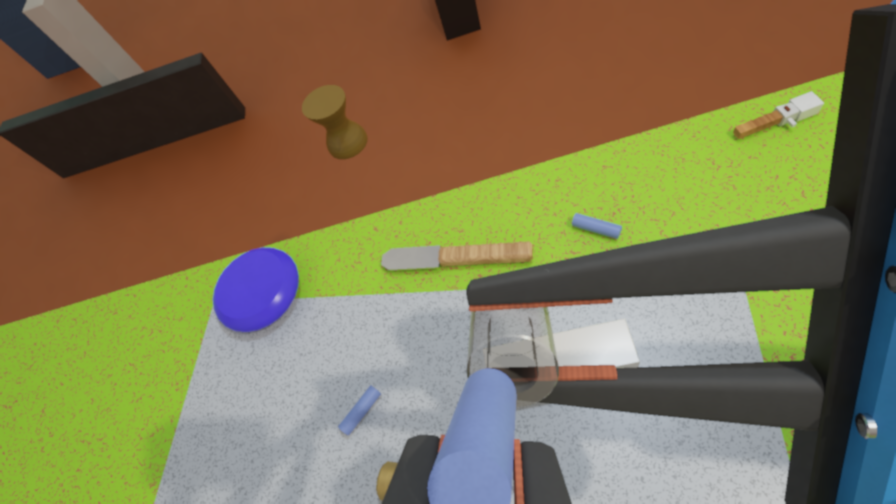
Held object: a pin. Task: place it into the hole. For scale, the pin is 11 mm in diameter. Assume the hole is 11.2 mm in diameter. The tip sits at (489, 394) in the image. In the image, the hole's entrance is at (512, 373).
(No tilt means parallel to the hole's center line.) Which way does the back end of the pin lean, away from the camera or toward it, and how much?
Toward the camera, 23 degrees.
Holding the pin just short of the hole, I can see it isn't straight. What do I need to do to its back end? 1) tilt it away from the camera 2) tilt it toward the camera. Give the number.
1
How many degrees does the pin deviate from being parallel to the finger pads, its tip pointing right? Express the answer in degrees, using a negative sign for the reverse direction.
4
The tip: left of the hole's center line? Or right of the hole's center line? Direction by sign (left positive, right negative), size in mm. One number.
4.9
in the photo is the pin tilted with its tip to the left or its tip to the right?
right
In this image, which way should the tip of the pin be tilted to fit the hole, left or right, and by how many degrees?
Left, 3 degrees
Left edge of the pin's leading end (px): (463, 394)
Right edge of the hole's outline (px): (538, 373)
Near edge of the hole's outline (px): (512, 352)
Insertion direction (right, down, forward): [0.08, -0.44, 0.90]
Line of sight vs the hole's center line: 40 degrees
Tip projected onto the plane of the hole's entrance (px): (489, 372)
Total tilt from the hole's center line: 23 degrees
